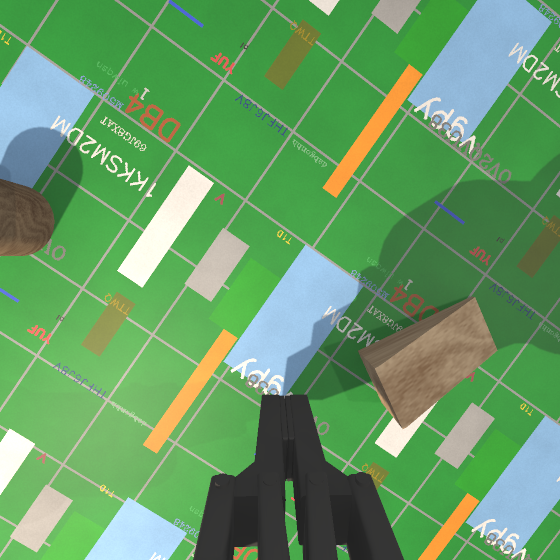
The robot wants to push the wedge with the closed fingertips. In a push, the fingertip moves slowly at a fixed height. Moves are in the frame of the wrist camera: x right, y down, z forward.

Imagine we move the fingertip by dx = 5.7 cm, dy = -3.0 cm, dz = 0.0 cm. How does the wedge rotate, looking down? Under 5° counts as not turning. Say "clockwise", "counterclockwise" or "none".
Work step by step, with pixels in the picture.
The push goes from (283, 413) to (404, 349).
In the picture, it goes mostly right.
The center of mass is at (419, 362). Projected to the push's height, it's at (429, 369).
The push's line passes above the center of mass.
Pushing right, above the center of mass, turns it clockwise.
Answer: clockwise

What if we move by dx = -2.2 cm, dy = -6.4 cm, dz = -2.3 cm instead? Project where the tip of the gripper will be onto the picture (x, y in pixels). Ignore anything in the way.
(230, 277)
